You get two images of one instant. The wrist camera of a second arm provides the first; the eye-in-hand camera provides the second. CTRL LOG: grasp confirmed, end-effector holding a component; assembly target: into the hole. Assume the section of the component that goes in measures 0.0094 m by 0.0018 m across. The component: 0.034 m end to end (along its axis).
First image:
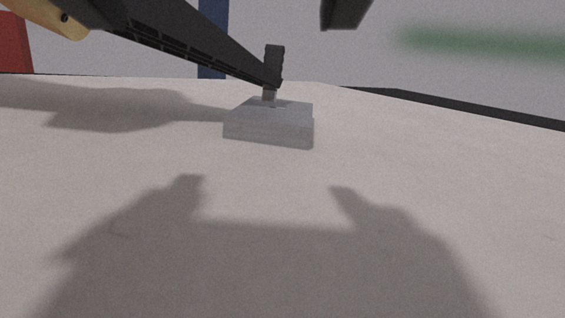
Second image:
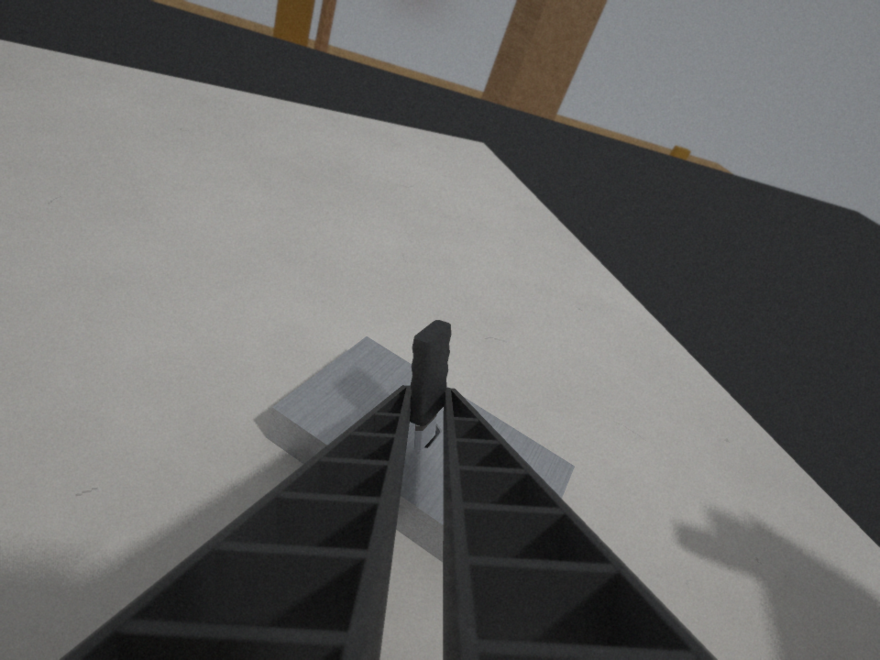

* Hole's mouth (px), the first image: (277, 107)
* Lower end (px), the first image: (268, 101)
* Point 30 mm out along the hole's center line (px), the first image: (282, 57)
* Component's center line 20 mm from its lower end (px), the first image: (272, 68)
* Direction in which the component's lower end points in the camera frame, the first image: [-0.14, 0.99, 0.06]
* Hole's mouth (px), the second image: (430, 436)
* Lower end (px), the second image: (425, 441)
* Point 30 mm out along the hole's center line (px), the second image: (467, 357)
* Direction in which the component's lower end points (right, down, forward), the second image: [-0.06, 0.87, 0.48]
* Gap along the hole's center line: 4 mm
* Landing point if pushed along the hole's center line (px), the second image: (421, 449)
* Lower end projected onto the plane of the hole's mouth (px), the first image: (267, 106)
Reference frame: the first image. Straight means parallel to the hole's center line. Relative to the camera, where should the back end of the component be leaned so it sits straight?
Toward the camera
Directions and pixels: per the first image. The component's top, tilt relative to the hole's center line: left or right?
Right
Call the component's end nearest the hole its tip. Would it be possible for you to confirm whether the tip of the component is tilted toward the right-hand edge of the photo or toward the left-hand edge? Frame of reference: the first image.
It is tilted toward the left-hand edge.
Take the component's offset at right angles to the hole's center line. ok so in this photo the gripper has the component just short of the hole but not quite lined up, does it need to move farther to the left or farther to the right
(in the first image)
farther to the right
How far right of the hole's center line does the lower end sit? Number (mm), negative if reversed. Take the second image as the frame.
0
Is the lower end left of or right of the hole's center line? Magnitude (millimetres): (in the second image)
0 mm
